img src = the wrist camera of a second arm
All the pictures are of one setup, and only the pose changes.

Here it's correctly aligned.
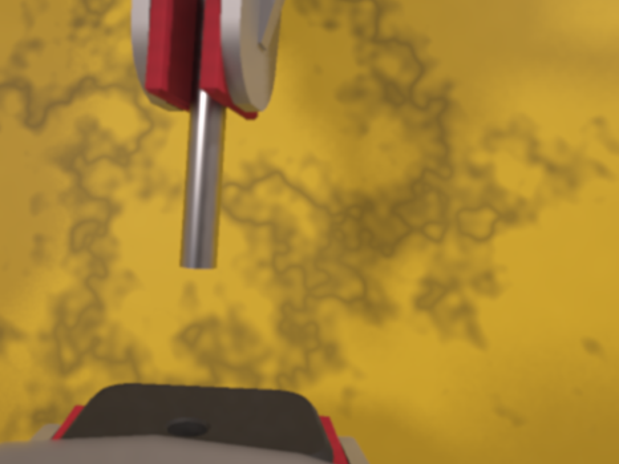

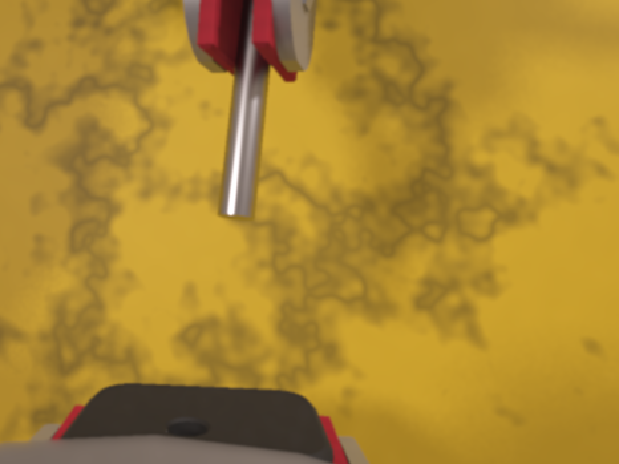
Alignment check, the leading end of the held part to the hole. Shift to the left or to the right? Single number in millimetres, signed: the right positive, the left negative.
-4.5

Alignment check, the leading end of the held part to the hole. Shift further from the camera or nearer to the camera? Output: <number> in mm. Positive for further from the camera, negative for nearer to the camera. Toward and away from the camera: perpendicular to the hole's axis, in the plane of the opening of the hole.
1.1
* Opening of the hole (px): [187, 426]

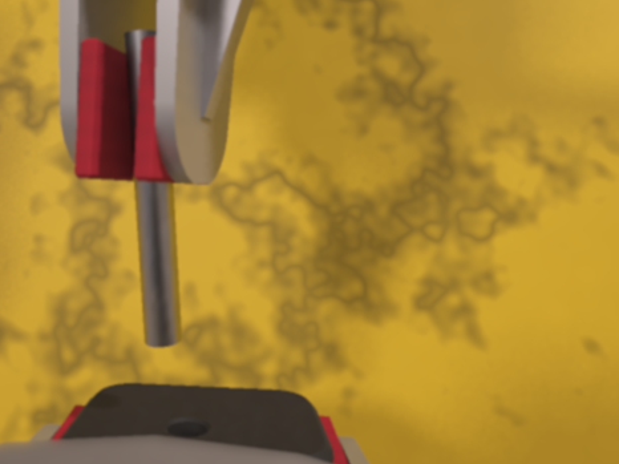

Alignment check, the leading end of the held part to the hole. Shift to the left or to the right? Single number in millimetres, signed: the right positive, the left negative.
3.9

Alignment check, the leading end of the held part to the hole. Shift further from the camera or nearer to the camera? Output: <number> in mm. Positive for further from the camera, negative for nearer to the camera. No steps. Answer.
-1.5
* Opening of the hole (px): [187, 426]

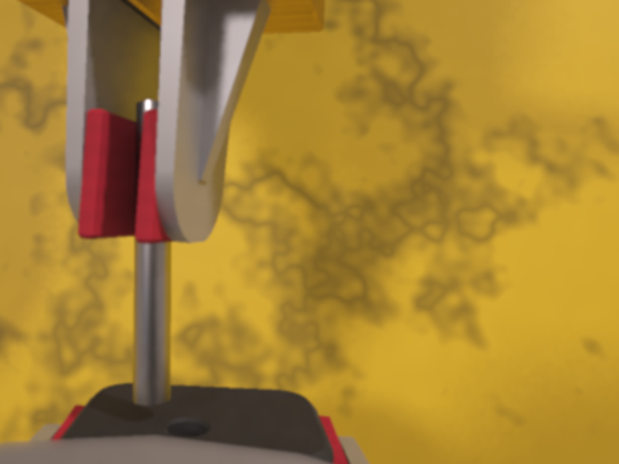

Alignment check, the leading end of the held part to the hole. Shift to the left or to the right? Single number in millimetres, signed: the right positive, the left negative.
4.9

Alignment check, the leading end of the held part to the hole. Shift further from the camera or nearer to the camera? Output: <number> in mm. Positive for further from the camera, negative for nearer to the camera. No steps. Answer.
-2.2
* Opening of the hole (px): [187, 426]

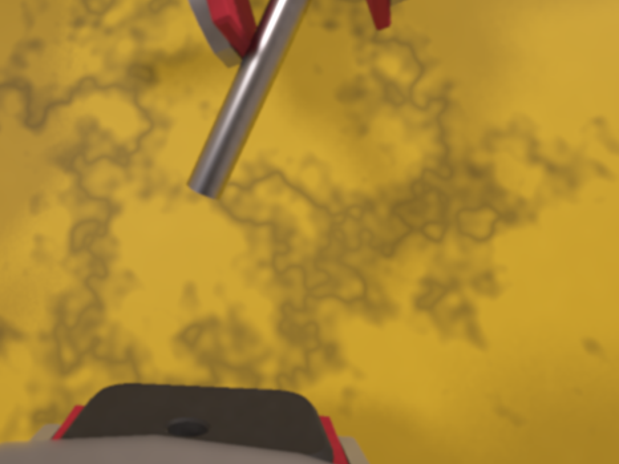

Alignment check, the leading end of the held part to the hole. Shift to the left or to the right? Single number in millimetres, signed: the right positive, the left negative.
-0.1

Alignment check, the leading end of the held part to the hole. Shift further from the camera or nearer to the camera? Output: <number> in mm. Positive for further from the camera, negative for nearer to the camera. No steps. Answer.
0.0
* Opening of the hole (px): [187, 426]

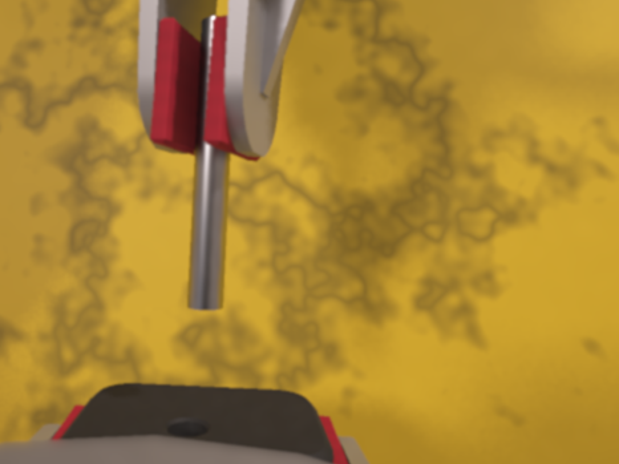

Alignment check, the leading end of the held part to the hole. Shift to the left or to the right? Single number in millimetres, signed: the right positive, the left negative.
-1.3

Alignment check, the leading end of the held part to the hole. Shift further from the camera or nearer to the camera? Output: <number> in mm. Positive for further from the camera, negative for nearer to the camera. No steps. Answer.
-2.9
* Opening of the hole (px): [187, 426]

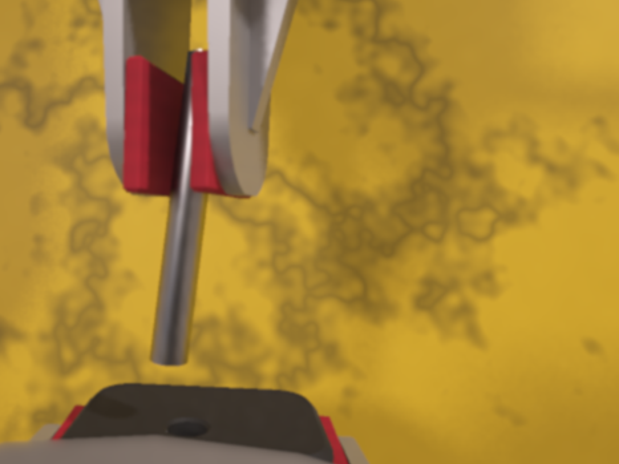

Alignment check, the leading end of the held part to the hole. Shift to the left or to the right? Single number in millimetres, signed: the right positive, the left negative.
2.9

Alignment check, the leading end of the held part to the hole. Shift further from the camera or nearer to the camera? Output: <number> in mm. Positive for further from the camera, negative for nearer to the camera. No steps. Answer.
0.8
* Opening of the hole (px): [187, 426]

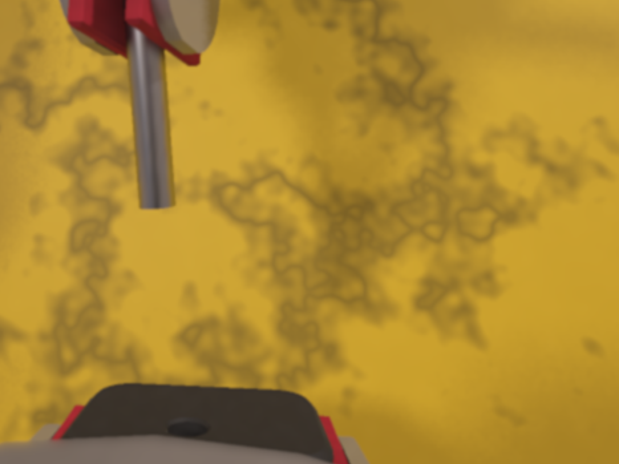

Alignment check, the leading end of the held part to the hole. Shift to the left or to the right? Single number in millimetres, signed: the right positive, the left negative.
5.8

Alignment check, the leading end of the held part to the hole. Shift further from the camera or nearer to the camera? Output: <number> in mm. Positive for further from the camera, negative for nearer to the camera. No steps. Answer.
-2.8
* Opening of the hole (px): [187, 426]
